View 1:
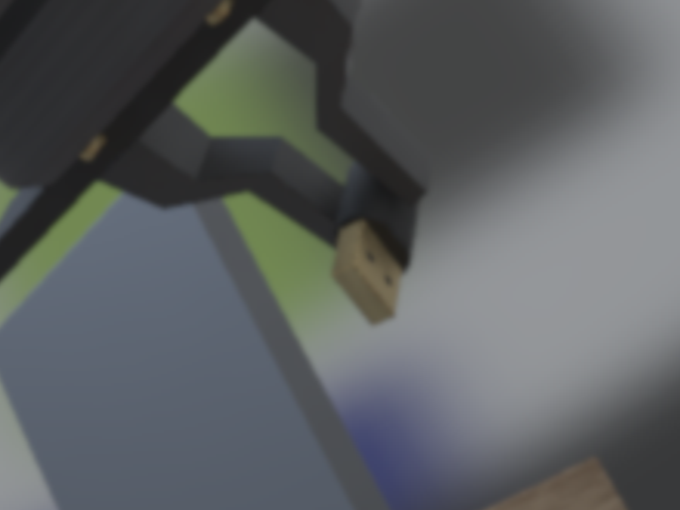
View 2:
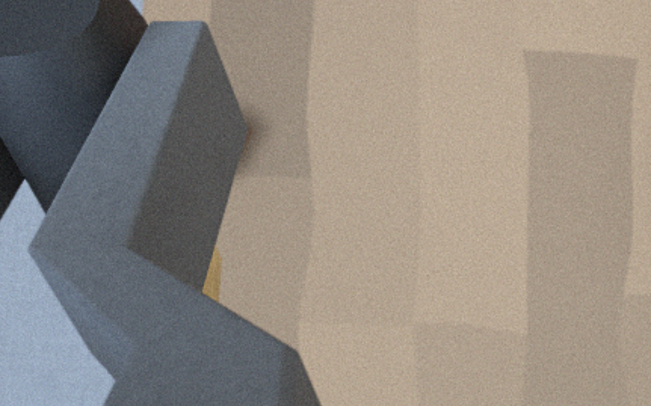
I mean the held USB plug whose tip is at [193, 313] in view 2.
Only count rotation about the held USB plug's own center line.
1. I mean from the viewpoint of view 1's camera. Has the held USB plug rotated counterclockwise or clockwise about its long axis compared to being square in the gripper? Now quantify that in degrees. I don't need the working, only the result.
Clockwise, 15°

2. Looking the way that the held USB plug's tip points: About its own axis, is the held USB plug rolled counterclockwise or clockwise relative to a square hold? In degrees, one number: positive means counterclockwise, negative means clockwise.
15

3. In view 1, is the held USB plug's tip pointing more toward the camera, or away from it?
Toward
